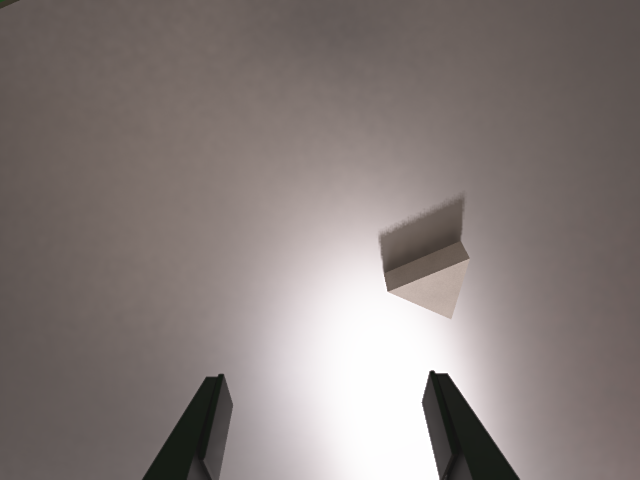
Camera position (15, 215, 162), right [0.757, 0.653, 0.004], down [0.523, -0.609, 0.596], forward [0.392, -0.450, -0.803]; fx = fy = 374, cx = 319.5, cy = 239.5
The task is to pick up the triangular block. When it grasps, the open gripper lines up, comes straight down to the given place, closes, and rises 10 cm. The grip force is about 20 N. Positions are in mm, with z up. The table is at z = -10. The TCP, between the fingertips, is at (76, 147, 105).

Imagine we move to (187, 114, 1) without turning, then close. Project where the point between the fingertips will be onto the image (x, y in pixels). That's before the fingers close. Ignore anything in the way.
(418, 326)

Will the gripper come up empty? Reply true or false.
true
